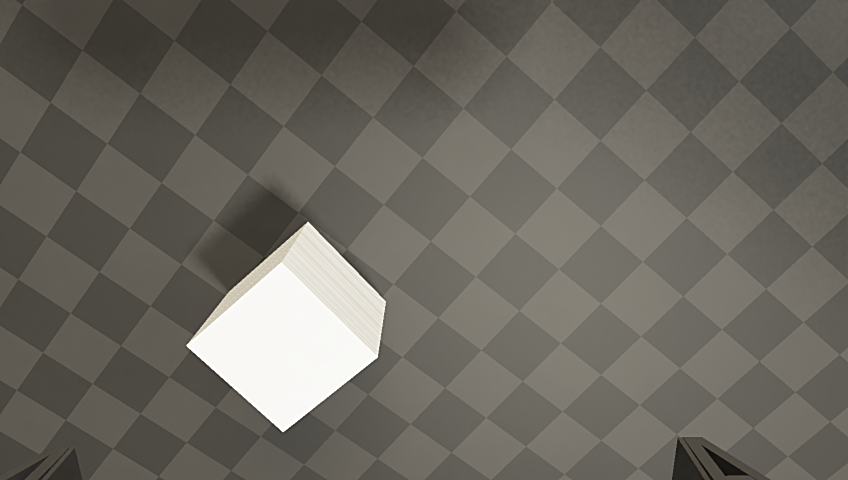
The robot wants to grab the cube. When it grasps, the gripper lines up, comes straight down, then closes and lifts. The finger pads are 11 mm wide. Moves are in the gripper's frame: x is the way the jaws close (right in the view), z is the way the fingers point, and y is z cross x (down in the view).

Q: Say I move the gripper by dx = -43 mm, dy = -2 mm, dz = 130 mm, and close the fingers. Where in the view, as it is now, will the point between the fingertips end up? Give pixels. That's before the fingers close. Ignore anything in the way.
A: (292, 238)

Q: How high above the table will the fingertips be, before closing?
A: 21 mm

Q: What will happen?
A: It slips out as the fingers close.

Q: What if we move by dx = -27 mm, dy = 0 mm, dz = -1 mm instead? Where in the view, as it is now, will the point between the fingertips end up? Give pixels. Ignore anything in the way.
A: (227, 472)
